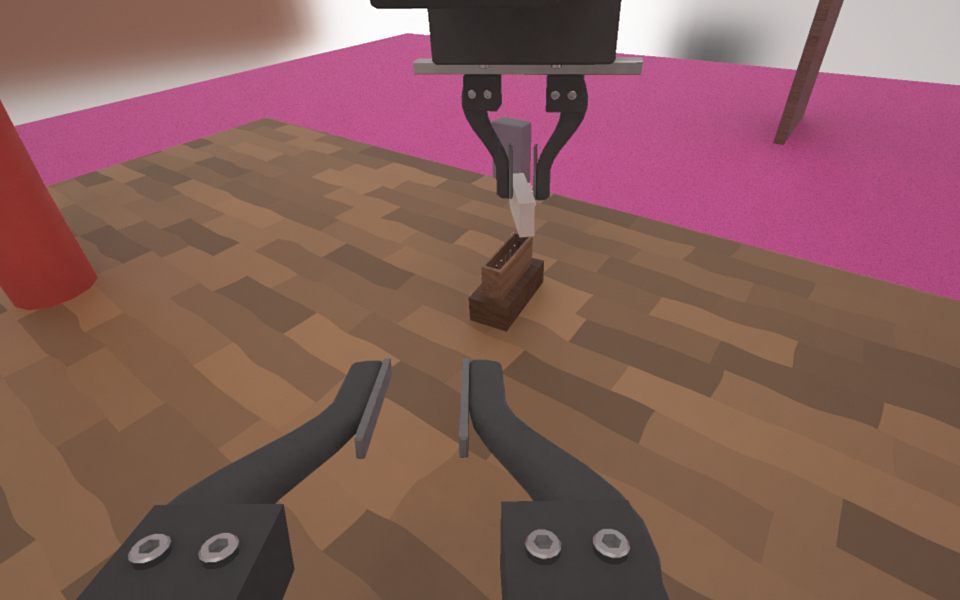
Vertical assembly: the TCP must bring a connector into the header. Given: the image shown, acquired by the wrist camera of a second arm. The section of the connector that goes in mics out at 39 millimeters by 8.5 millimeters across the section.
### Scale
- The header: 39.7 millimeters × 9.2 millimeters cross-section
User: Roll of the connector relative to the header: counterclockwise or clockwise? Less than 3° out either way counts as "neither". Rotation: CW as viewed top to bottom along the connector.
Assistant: counterclockwise

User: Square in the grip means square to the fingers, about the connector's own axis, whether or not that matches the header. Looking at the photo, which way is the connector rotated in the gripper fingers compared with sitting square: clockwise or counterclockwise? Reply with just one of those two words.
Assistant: counterclockwise

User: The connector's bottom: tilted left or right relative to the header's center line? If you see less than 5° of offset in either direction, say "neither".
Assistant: neither

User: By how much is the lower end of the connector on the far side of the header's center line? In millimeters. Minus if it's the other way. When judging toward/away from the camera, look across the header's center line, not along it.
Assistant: +13.7

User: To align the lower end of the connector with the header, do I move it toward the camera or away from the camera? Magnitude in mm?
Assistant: toward, 13.7 mm

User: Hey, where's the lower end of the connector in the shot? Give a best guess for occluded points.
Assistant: [521, 220]

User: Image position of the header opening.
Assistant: [508, 250]

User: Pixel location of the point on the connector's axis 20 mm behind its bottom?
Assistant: [521, 189]

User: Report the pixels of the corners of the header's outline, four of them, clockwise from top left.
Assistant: [515, 233], [529, 236], [499, 269], [485, 265]

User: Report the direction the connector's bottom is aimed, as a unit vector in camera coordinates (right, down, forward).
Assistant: [0.05, 0.80, 0.59]

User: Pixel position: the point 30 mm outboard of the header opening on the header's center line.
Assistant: [507, 203]

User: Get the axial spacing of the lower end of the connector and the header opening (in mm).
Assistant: 12.0 mm

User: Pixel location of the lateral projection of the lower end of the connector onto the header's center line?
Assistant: [508, 232]

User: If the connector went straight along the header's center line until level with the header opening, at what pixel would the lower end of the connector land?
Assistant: [521, 238]
